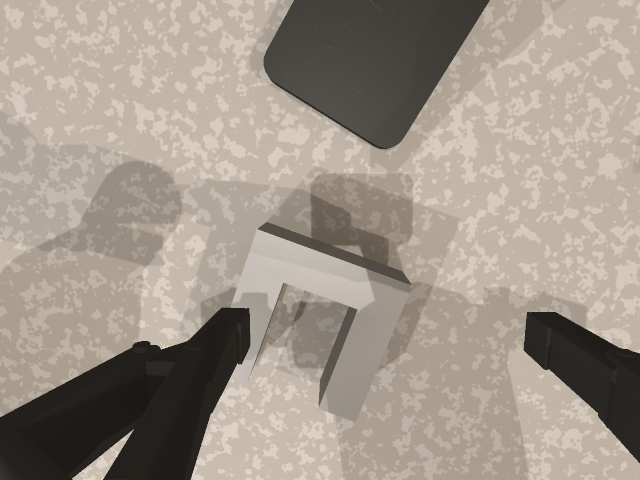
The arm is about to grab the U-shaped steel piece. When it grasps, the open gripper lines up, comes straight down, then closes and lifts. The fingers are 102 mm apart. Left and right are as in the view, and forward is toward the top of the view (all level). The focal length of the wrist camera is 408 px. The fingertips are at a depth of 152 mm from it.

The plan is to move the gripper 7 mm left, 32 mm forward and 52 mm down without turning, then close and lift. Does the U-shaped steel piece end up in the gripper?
No.

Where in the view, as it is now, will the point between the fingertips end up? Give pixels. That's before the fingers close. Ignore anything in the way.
[359, 226]

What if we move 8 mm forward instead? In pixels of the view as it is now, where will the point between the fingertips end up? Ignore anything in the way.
[386, 309]

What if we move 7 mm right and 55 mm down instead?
[386, 288]
